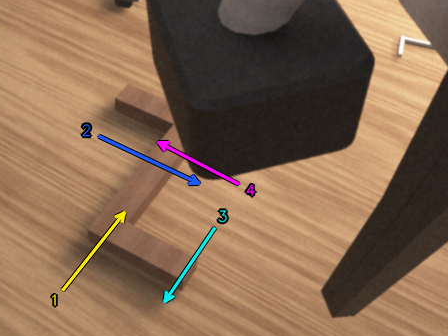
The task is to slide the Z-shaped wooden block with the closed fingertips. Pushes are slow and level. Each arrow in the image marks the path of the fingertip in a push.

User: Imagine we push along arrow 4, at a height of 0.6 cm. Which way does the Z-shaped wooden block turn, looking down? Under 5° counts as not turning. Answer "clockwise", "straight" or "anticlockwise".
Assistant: anticlockwise

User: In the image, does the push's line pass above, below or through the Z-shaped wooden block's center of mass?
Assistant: Above it

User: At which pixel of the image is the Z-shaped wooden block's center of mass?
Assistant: (151, 176)
